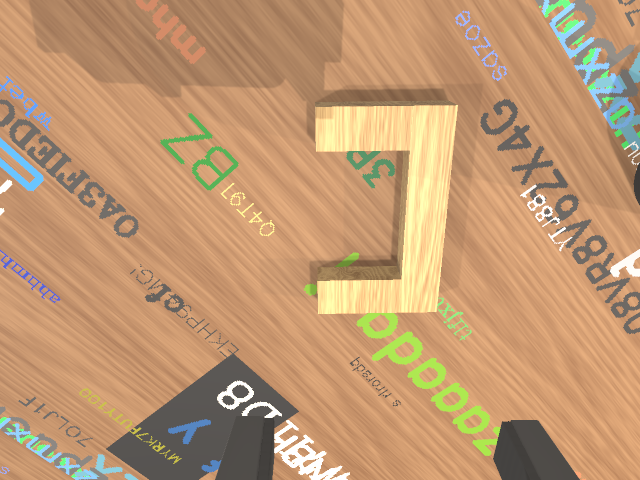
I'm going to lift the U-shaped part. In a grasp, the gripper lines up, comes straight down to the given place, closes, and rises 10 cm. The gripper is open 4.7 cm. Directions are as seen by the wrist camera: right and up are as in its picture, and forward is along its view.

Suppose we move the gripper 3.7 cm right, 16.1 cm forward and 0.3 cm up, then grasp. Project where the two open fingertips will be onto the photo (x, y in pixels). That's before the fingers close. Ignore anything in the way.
[370, 309] and [456, 311]

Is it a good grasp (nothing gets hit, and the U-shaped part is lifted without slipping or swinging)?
No
